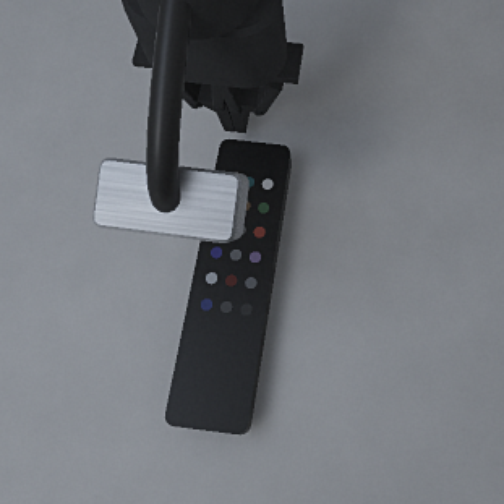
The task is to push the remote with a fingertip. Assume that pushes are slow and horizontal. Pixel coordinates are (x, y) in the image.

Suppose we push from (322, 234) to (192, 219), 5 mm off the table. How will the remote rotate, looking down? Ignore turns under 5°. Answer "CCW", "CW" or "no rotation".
CCW
